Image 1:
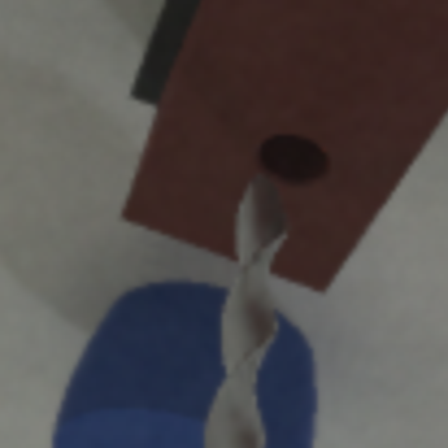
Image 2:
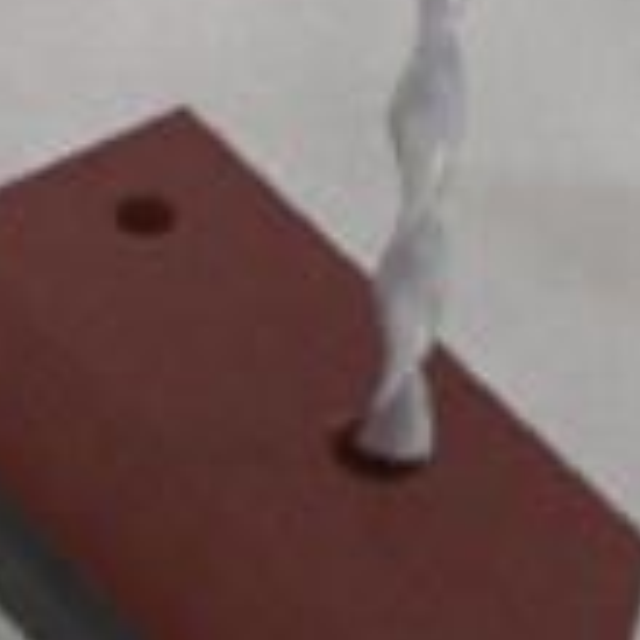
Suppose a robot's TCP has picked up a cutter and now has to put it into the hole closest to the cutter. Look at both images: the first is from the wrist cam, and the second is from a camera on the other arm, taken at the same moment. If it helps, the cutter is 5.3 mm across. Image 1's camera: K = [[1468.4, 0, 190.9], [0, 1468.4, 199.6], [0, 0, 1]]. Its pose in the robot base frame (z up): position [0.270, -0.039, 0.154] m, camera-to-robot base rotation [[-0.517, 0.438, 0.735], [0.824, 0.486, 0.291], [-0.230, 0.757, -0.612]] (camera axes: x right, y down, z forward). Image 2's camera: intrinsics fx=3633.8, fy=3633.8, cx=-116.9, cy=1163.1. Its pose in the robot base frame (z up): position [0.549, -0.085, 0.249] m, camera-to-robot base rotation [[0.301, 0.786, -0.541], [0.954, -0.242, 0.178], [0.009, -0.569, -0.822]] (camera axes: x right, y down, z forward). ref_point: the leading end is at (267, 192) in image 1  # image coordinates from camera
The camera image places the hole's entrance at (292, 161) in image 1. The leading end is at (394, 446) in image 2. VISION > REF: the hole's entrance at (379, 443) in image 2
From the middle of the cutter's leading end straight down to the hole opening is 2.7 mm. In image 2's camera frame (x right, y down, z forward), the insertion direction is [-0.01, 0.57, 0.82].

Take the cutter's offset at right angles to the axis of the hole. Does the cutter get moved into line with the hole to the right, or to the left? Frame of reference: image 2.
left
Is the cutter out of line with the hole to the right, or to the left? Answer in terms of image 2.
right
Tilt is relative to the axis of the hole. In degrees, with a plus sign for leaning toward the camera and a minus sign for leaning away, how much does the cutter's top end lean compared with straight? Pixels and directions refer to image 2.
-9°
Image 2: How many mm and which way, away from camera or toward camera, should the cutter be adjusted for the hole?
3 mm away from the camera.
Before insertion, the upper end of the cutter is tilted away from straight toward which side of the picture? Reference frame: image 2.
Left
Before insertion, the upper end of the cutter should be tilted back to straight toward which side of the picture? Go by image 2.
Right
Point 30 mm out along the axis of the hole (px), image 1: (229, 411)
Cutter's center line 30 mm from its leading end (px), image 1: (236, 428)
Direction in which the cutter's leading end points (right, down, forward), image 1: [0.13, -0.69, 0.72]
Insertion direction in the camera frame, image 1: [0.23, -0.76, 0.61]
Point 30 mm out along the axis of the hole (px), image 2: (433, 118)
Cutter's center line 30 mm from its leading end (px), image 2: (430, 74)
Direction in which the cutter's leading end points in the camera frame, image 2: [0.02, 0.69, 0.72]
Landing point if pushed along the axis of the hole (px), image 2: (389, 472)
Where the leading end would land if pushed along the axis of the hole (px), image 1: (272, 172)
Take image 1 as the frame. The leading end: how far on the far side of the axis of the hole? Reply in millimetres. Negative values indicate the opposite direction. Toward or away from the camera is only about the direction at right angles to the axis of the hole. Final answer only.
+3
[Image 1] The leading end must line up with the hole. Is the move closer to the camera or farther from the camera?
Closer
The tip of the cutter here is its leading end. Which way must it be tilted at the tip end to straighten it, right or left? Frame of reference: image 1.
right
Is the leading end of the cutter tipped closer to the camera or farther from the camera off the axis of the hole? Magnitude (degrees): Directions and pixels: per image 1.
Farther, 8°
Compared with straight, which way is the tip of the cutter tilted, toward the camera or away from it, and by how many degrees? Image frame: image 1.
Away from the camera, 8°
